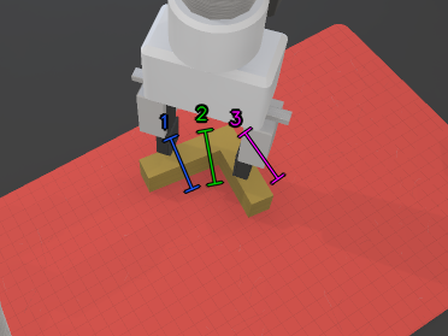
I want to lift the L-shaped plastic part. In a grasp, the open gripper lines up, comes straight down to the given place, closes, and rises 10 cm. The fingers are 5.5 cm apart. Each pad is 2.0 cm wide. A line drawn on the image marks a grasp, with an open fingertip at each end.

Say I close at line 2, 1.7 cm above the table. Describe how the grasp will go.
It's held firmly, and lifts cleanly.
